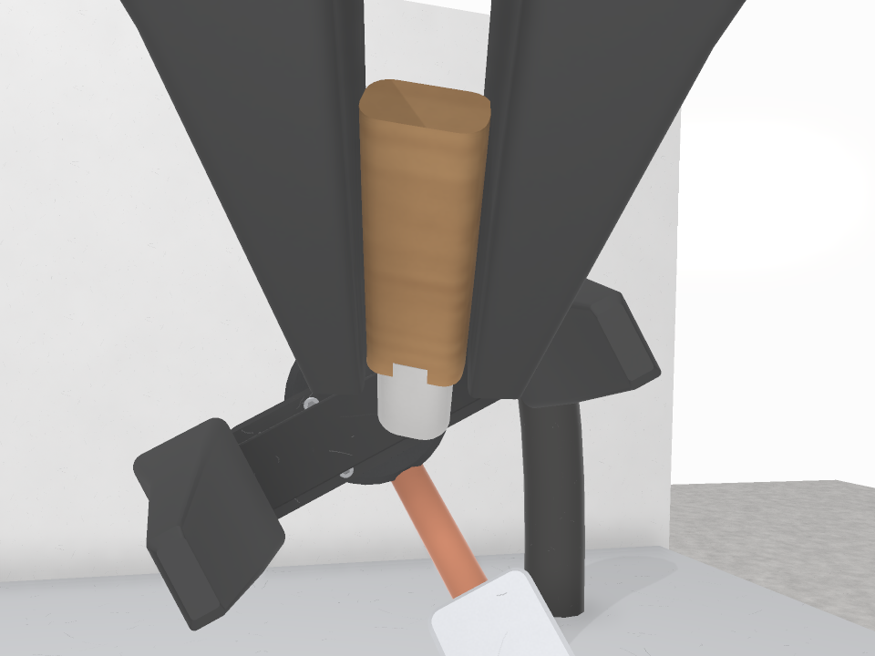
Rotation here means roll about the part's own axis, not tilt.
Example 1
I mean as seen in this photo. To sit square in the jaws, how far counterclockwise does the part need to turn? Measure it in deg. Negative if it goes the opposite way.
12

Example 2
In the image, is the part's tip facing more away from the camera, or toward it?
away
